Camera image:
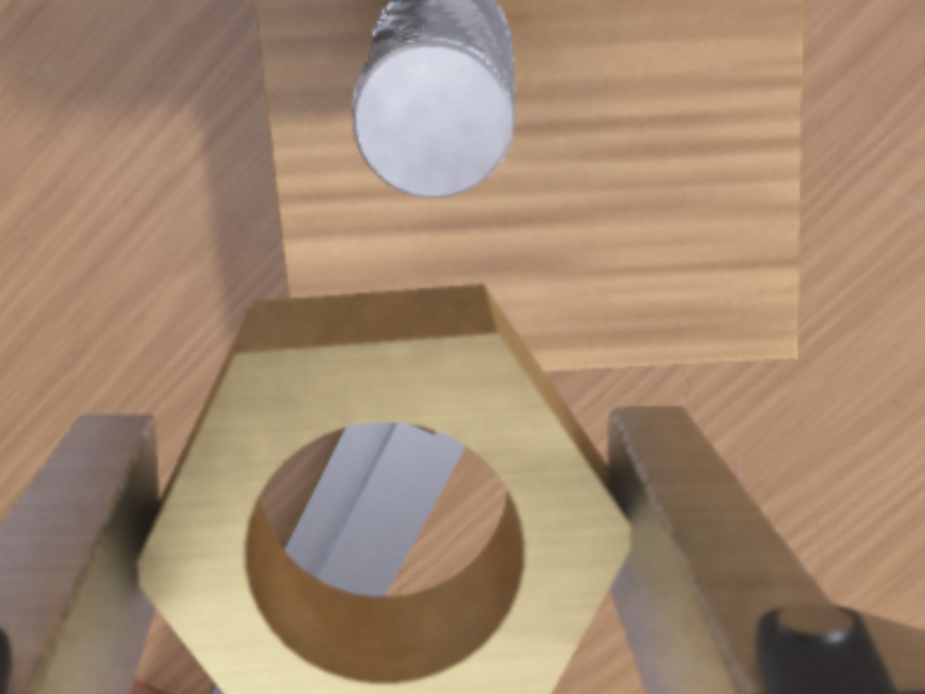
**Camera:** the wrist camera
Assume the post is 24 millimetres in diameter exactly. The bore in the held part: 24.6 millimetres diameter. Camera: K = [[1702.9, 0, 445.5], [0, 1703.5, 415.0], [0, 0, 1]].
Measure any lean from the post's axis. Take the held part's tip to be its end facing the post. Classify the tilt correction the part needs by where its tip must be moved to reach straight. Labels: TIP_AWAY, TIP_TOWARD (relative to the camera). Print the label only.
TIP_TOWARD
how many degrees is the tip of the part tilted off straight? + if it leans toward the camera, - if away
-9°
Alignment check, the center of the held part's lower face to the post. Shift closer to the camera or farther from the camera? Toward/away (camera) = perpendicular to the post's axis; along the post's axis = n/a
Closer
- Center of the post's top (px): (432, 122)
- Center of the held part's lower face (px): (384, 481)
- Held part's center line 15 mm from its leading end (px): (384, 534)
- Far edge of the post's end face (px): (421, 194)
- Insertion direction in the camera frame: [0.03, -0.42, 0.91]
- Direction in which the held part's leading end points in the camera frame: [-0.04, -0.29, 0.96]
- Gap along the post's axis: 88.1 mm
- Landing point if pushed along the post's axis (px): (423, 208)
